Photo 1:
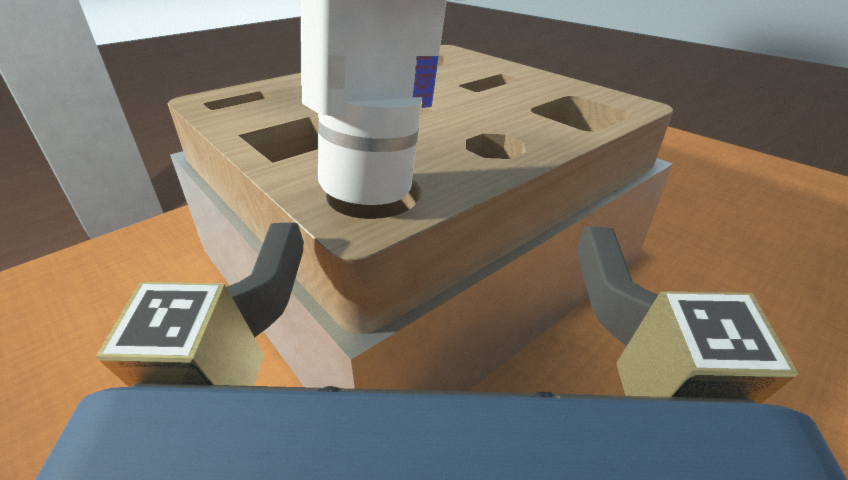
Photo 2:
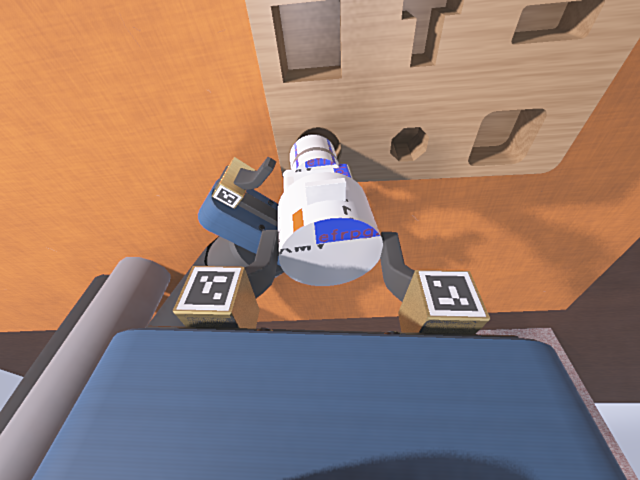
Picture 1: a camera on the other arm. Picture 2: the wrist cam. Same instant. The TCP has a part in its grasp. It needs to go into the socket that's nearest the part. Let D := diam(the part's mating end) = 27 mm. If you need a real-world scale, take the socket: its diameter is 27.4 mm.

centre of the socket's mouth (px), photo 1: (374, 192)
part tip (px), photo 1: (365, 184)
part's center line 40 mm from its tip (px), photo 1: (375, 37)
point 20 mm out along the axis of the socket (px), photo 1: (370, 130)
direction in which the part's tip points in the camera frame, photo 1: [-0.13, 0.85, 0.51]
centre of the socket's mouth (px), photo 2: (318, 150)
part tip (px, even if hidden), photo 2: (312, 155)
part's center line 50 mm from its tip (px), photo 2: (322, 208)
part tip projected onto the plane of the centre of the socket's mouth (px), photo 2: (313, 151)
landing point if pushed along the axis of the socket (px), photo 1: (366, 197)
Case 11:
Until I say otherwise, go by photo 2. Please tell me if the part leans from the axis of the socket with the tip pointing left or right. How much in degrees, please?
left, 8°
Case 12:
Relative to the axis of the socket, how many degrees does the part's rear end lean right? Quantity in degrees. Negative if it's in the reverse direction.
8
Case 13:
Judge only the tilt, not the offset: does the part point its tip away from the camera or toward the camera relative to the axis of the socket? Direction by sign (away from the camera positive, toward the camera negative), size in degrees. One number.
1
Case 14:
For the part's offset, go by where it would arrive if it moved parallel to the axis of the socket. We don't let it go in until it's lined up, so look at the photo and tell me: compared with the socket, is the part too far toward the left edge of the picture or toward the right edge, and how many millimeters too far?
Toward the left edge, 3.3 mm
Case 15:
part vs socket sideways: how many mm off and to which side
3.3 mm, left
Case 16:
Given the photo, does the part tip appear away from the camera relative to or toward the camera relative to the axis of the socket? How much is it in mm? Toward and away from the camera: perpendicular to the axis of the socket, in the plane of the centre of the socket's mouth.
away, 1.4 mm
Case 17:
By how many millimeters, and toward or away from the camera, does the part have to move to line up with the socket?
1.4 mm toward the camera.
